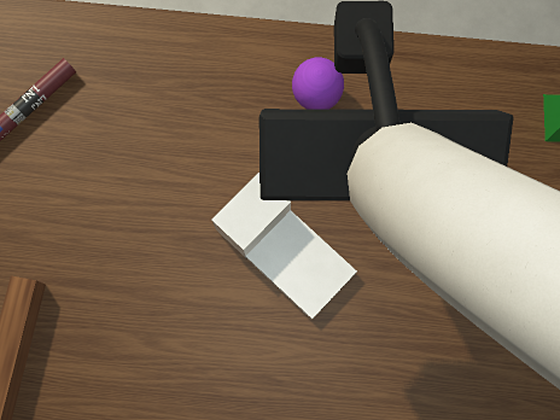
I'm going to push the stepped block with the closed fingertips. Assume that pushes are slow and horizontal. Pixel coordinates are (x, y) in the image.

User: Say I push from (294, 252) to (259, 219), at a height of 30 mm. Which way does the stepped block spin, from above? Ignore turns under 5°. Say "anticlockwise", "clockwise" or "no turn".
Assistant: no turn
